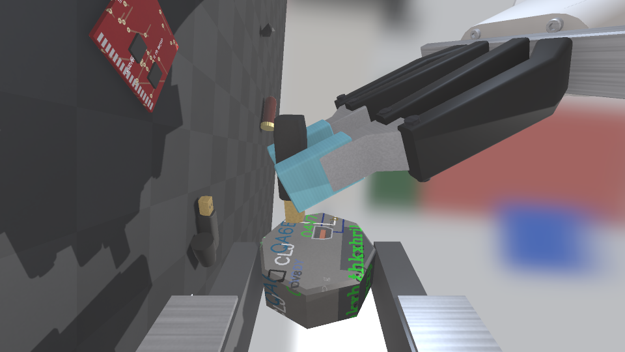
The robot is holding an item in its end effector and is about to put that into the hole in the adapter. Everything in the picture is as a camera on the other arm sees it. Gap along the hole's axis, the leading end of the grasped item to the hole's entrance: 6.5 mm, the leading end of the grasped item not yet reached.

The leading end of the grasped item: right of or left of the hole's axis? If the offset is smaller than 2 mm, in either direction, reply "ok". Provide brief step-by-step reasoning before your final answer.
Tip at [295, 218], hole at [322, 232]
Gap along the axis ≈ 6.5 mm
Pushed straight in, it lands at [296, 230]
Its miss has a component of 26.0 px left
Scale that way ≈ 2.18 px/mm
Offset = 26.0 / 2.18 = 11.9 mm
Final answer: left

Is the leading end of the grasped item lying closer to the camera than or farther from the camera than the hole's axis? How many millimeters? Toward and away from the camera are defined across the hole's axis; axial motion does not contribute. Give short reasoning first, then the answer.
Tip at [295, 218], hole at [322, 232]
Gap along the axis ≈ 6.5 mm
Pushed straight in, it lands at [296, 230]
Its miss has a component of 3.5 px farther from the camera
Scale that way ≈ 1.34 px/mm
Offset = 3.5 / 1.34 = 2.6 mm
Final answer: farther, 2.6 mm

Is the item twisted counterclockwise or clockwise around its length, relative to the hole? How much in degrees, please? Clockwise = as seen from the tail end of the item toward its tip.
clockwise, 1°

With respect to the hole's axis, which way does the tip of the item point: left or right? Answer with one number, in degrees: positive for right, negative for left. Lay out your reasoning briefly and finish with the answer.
Tip at [295, 218]
30 mm back along its center line: [291, 156]
If it were straight, that would be at [292, 155]
The difference has a component of 0.5 px left
At about 2.49 px/mm, that's 0.5 / 2.49 = 0.2 mm
Its tail end leans asin(0.2 / 30) = 0° that way
Final answer: 0

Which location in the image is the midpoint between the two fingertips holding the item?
[281, 177]

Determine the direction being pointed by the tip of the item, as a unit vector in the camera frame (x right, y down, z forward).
[0.02, 0.90, 0.43]

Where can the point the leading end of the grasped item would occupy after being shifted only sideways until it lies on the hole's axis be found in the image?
[322, 220]

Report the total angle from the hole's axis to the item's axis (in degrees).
1°

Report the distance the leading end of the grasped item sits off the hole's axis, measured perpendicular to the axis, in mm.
12.2 mm
